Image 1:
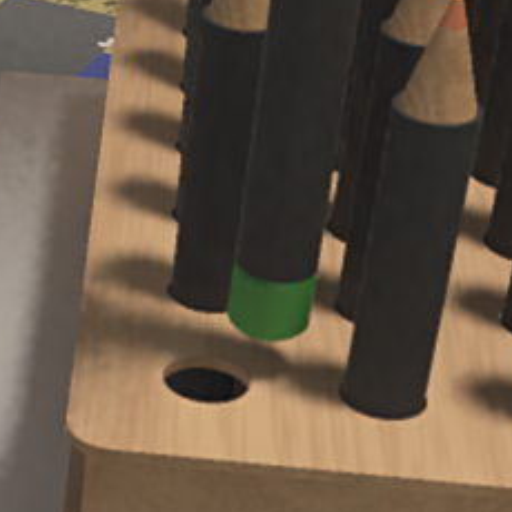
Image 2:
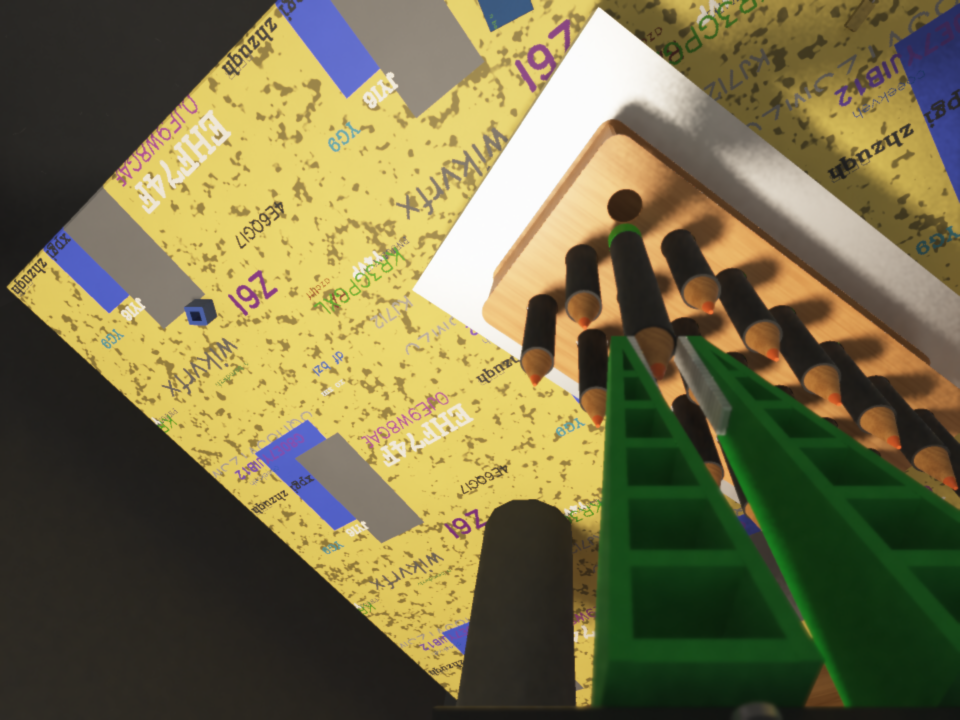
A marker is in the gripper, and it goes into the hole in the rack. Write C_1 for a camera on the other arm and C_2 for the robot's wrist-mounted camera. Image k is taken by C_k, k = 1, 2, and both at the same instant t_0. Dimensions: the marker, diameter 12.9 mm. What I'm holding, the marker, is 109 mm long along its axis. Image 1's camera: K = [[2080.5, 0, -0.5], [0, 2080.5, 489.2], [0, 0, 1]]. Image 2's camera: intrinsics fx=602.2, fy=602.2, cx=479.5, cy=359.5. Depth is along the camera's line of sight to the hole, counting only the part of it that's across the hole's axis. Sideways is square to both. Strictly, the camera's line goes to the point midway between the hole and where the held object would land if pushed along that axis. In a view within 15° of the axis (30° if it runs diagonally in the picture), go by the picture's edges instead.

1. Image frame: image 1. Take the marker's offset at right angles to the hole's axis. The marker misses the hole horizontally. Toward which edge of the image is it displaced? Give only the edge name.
right
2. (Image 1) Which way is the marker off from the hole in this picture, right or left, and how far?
Right, 8.3 mm
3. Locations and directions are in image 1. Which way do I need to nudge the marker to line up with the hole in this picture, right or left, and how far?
Left, 8.3 mm
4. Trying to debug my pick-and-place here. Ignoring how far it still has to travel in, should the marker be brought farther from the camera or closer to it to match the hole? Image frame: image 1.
Closer
